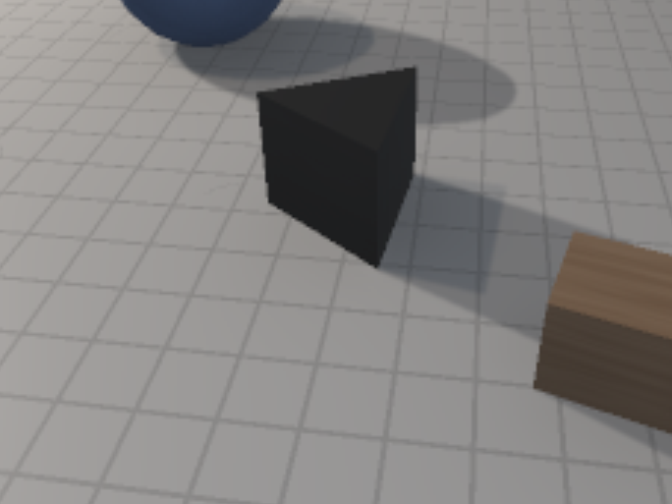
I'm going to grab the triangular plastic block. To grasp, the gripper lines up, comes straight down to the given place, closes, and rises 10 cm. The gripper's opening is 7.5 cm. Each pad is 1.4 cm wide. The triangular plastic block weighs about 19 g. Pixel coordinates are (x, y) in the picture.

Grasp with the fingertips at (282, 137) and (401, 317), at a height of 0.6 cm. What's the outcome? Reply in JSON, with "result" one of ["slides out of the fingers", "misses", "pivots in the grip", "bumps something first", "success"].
{"result": "success"}
